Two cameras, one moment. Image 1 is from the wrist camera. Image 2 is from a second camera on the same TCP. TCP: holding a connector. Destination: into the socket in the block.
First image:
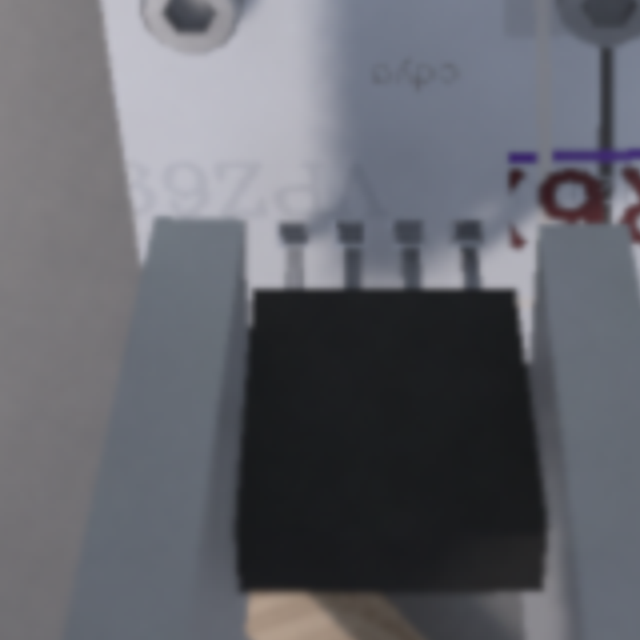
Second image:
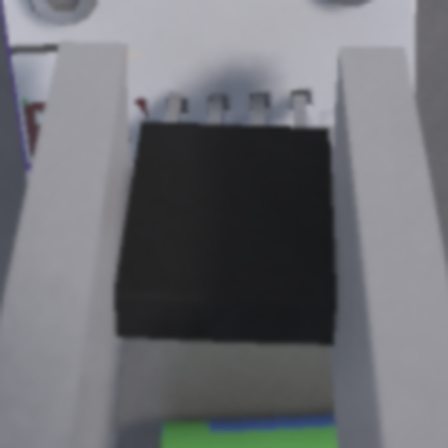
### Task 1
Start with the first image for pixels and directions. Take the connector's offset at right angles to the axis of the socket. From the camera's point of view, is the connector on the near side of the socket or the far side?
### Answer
The far side.

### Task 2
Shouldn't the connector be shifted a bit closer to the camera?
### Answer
Yes

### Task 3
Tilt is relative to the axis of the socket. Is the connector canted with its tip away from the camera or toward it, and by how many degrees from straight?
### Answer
Tip away from the camera, 3°

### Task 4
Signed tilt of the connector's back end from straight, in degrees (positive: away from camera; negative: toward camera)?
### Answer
-3°

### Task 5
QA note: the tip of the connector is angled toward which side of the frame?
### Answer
Left

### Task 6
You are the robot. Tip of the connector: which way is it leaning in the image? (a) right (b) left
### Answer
b

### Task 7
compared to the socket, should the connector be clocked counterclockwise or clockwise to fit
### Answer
counterclockwise

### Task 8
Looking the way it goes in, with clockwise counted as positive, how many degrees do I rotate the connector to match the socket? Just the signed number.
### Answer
-4

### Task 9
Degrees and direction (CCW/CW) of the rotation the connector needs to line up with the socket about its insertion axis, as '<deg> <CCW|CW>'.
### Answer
4 CCW
